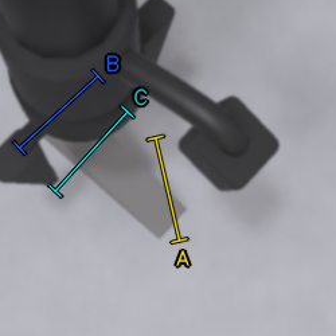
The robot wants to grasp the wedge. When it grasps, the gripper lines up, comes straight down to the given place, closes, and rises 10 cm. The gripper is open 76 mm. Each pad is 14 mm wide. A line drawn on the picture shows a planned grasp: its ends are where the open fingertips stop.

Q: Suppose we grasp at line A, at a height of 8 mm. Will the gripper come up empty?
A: Yes.
